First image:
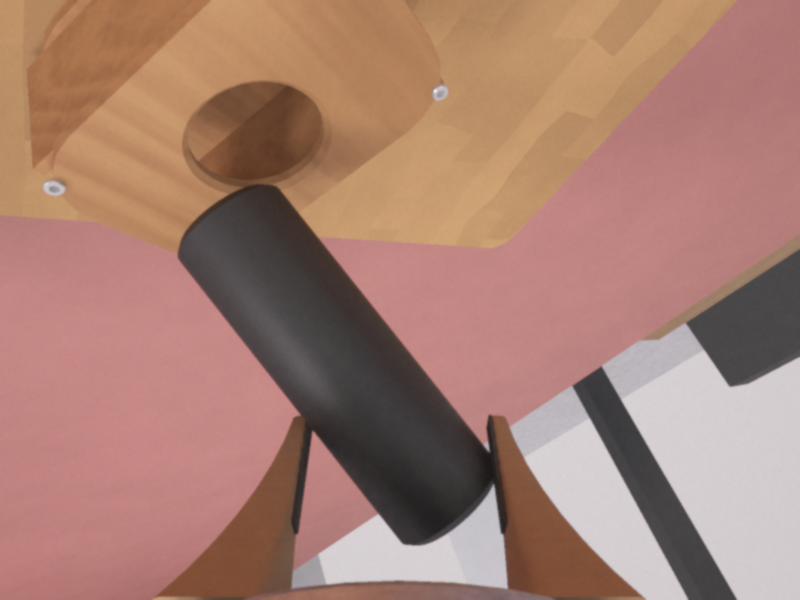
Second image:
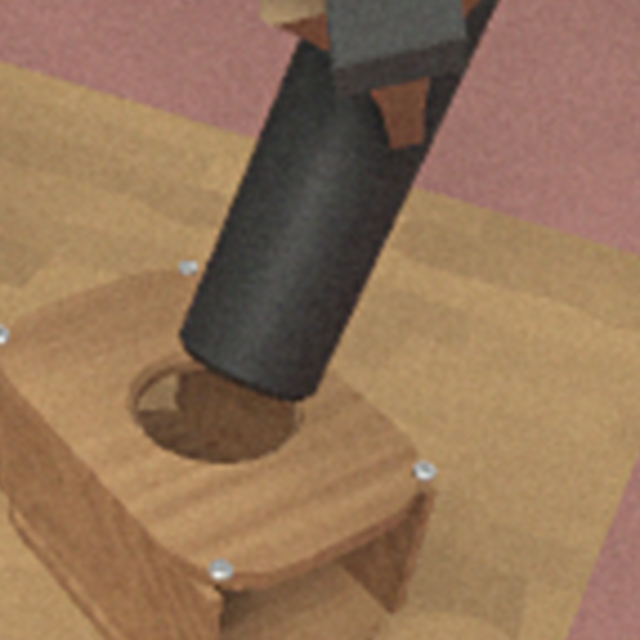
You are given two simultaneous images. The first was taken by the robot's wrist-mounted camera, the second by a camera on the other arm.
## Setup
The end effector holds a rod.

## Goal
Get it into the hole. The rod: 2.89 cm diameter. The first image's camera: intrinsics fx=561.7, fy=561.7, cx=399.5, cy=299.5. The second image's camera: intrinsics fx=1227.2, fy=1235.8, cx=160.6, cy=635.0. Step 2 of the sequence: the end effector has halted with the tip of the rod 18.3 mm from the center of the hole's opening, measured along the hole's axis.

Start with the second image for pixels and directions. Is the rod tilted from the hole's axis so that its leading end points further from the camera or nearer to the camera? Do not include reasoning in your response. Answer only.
Nearer
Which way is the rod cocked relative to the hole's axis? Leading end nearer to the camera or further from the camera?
Nearer
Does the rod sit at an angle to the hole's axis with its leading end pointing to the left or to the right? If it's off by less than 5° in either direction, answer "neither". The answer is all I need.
Left
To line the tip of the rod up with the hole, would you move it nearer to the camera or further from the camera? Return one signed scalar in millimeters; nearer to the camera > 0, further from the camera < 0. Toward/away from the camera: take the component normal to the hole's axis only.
-13
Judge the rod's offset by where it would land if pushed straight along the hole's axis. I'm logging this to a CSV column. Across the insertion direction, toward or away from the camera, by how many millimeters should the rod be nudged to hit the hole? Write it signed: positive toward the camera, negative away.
-13
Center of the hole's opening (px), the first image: x=260, y=143
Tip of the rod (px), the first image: x=225, y=218
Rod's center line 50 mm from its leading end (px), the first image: x=356, y=383
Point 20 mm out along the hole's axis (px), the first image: x=279, y=202
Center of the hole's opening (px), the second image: x=216, y=403
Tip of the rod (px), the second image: x=242, y=372
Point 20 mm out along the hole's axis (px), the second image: x=224, y=323
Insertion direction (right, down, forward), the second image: [-0.05, 0.65, 0.76]
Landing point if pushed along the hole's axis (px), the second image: x=233, y=445
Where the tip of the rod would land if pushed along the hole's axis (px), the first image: x=211, y=164
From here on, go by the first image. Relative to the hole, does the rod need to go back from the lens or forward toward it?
Forward toward the lens, 3 mm.
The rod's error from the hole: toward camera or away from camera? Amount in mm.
Away from camera, 3 mm.
